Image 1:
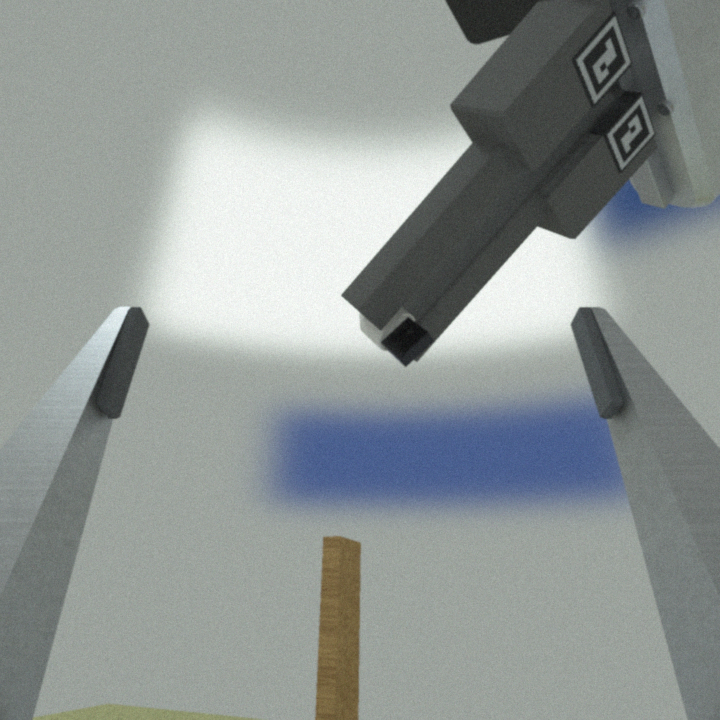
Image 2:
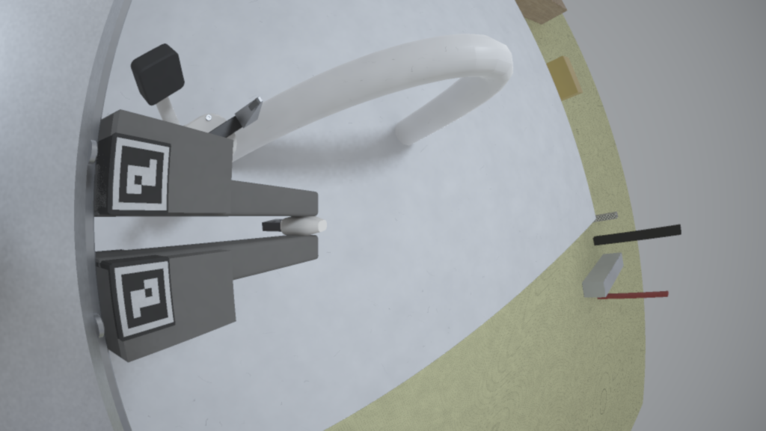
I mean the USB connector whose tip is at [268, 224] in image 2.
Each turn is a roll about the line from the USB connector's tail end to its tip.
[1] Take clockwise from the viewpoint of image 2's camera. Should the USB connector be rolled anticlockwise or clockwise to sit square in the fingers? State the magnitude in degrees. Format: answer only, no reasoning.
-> clockwise, 8°
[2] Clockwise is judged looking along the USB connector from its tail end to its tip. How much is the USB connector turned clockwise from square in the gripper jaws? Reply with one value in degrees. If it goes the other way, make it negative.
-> -8
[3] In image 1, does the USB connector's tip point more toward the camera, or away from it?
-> toward
